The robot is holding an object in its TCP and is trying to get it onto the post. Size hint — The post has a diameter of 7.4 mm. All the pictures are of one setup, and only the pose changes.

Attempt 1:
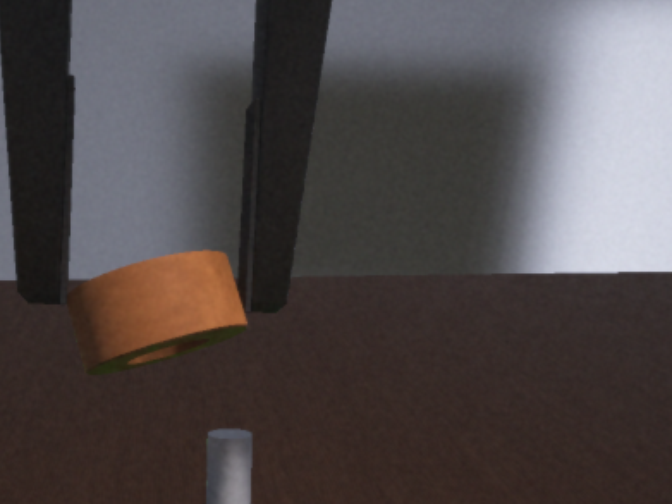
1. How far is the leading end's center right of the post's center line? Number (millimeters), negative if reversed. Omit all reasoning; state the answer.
-9.6
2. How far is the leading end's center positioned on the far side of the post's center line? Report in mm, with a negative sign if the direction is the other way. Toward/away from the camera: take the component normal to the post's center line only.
-11.2
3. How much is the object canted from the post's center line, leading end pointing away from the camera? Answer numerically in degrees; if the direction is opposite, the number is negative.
-11.5
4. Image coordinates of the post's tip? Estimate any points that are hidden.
[229, 433]
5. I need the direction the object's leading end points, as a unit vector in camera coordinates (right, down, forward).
[0.29, 0.95, -0.10]
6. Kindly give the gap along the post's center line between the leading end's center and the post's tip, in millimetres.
14.7 mm

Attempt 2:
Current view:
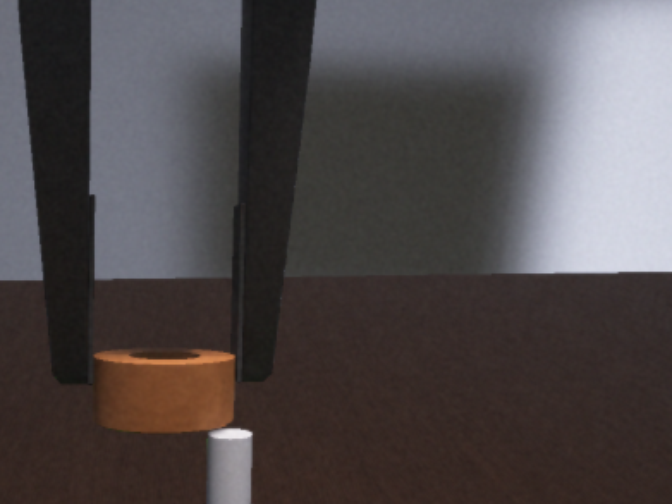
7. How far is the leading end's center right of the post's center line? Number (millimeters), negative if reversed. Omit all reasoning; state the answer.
-11.1
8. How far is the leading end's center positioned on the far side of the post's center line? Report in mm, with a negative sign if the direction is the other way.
+7.8
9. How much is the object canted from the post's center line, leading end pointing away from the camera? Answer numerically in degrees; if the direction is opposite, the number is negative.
0.0
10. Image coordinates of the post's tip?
[229, 433]
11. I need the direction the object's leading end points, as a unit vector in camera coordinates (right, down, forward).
[-0.03, 1.00, 0.06]
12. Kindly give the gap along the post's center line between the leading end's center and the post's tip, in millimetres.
0.9 mm

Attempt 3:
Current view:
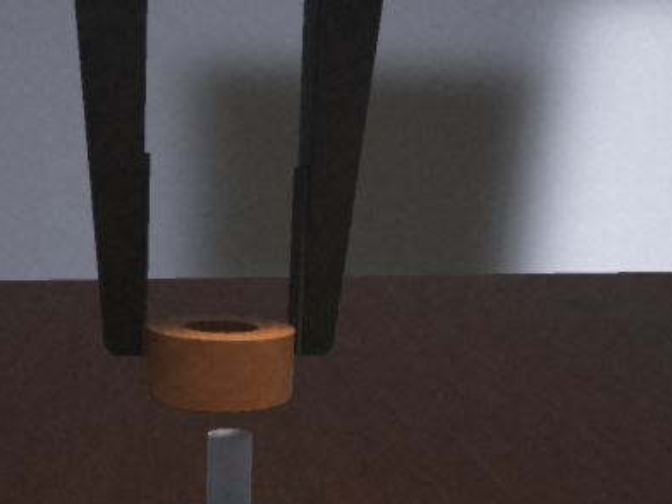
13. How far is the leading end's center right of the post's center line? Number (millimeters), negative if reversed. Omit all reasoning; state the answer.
-2.0
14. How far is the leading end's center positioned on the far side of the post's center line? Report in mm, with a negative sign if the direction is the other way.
+1.0
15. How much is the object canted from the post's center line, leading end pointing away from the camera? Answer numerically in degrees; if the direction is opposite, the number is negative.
+5.4
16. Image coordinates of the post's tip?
[229, 433]
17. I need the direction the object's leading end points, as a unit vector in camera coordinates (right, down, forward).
[-0.04, 0.99, 0.15]
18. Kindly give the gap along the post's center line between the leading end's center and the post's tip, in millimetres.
6.7 mm

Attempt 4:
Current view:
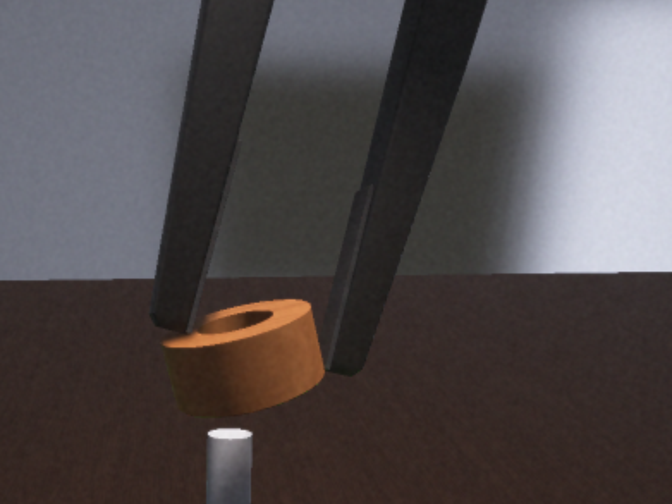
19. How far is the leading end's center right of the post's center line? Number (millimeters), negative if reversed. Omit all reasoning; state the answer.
+3.3
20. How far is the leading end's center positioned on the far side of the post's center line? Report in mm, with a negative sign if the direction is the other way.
-2.5
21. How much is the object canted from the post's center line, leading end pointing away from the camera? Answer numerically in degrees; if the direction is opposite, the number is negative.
+8.8
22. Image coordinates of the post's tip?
[229, 433]
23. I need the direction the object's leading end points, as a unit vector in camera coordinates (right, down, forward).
[0.22, 0.95, 0.22]
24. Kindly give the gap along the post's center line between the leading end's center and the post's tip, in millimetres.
8.2 mm

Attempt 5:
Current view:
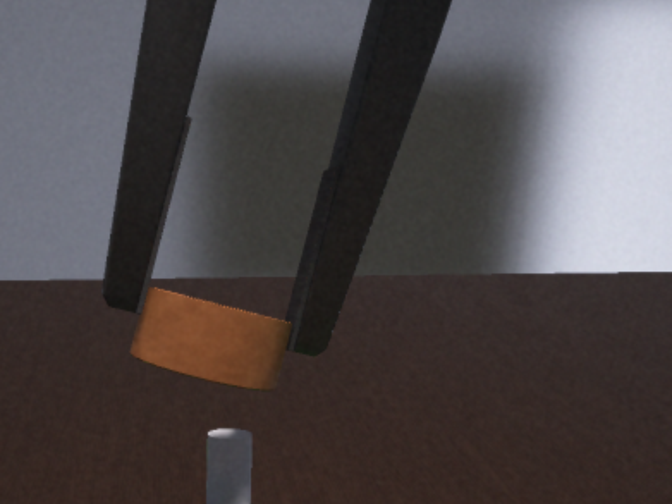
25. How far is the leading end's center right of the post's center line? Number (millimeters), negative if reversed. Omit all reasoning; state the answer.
-4.6
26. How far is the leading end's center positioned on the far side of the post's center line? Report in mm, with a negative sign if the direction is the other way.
-0.9
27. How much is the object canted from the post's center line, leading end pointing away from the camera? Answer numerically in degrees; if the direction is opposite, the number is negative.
-1.8
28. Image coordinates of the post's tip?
[229, 433]
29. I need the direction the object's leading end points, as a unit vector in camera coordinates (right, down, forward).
[-0.25, 0.97, 0.01]
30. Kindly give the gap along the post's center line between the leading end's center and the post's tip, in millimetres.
10.5 mm

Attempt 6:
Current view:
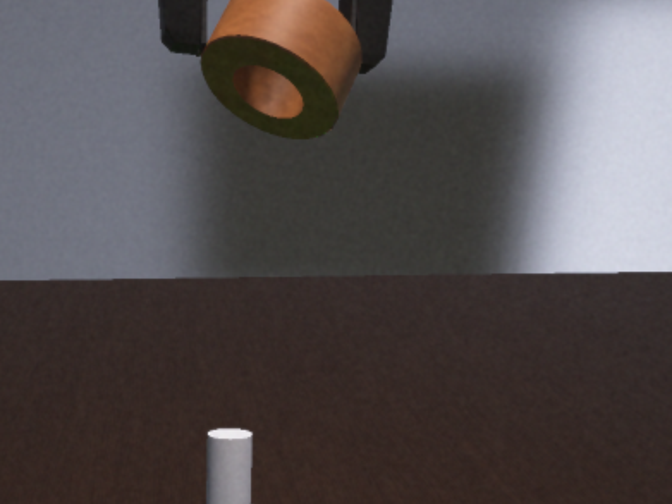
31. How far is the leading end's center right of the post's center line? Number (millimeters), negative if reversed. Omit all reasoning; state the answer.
+4.9
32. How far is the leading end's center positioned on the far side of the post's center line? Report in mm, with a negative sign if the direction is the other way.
+1.6
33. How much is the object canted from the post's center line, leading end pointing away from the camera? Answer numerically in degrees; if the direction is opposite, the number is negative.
-19.3
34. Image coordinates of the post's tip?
[229, 433]
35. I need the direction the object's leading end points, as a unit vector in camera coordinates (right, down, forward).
[-0.38, 0.88, -0.27]
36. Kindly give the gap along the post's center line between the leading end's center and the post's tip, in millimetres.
55.9 mm

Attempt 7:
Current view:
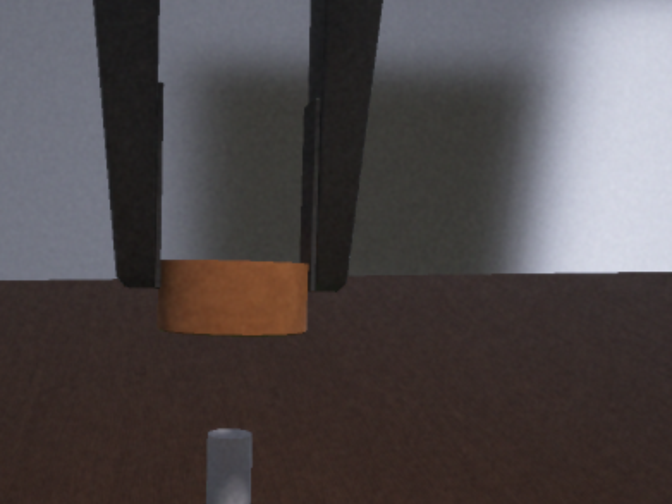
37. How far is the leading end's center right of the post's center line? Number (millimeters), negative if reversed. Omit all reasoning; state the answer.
0.0
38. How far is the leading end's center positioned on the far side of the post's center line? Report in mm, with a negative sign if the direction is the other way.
0.0
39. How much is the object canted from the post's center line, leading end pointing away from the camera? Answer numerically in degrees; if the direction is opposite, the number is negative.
0.0
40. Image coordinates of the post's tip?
[229, 433]
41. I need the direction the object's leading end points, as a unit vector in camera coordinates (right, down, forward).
[-0.03, 1.00, 0.06]
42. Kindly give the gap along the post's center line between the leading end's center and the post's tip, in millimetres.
17.1 mm

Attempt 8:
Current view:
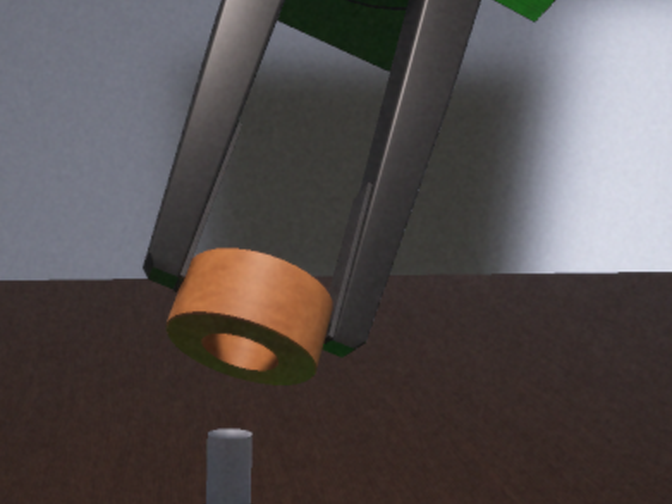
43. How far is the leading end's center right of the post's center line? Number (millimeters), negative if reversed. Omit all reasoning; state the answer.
+1.3
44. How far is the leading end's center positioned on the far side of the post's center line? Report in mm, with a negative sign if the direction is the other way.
-6.5
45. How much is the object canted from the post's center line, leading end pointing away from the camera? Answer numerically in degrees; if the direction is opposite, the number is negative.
-28.3
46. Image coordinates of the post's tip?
[229, 433]
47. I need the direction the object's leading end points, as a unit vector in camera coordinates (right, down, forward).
[-0.26, 0.87, -0.42]
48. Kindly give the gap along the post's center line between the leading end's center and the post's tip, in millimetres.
14.2 mm
